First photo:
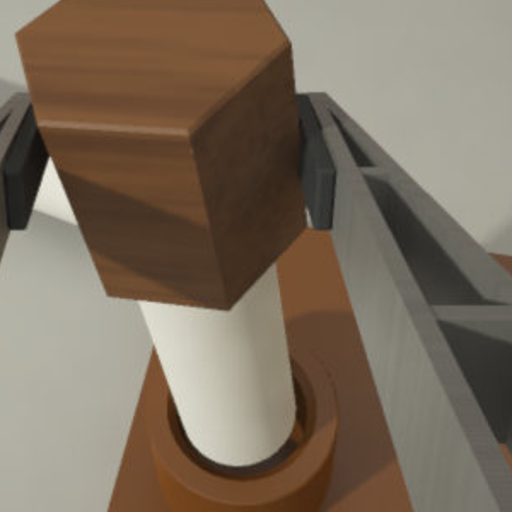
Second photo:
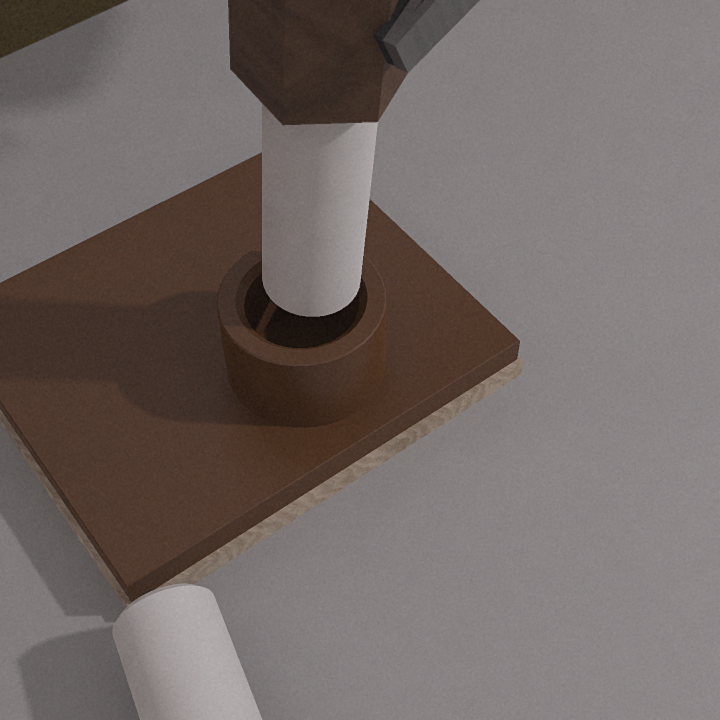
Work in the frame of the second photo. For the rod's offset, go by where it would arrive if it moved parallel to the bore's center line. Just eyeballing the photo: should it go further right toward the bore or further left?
It should go further left.
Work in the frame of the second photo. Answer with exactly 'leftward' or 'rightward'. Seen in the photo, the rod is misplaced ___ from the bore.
rightward
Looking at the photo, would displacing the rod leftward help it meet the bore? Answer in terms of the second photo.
Yes
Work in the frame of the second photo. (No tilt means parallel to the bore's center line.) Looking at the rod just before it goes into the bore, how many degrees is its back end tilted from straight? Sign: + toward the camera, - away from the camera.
+3.4°
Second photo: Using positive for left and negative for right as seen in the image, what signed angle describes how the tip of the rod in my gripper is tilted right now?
4.0°
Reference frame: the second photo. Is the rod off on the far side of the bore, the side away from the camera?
Yes
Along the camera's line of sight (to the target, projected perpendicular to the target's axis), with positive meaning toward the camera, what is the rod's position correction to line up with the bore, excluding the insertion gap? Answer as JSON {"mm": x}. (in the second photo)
{"mm": 2}
